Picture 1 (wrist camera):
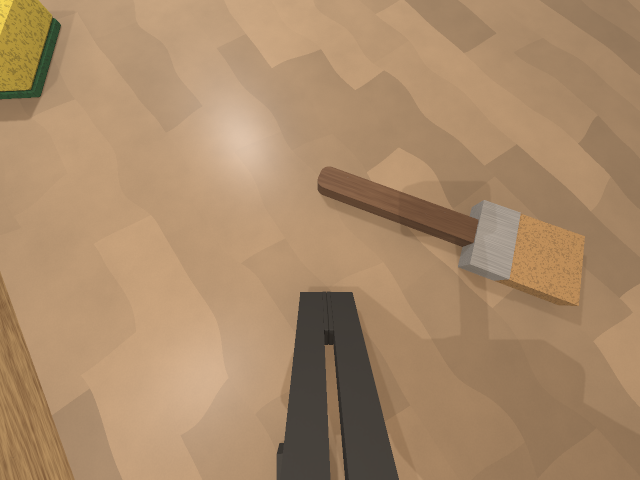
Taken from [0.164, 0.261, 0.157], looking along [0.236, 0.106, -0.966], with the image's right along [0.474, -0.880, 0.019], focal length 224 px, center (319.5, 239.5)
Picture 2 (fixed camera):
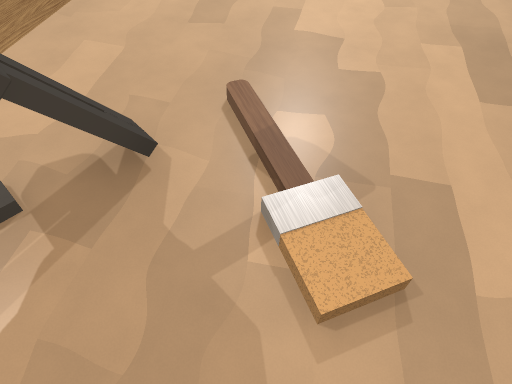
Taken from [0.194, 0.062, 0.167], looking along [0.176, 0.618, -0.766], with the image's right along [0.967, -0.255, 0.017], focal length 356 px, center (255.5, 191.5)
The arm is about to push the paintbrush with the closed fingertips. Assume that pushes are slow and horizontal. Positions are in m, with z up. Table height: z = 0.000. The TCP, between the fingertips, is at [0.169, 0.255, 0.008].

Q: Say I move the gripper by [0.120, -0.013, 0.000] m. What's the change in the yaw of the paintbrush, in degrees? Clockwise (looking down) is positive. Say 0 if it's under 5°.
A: 35

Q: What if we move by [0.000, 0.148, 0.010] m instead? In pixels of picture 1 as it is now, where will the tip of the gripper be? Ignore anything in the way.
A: [132, 189]

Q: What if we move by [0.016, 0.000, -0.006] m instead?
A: [336, 276]
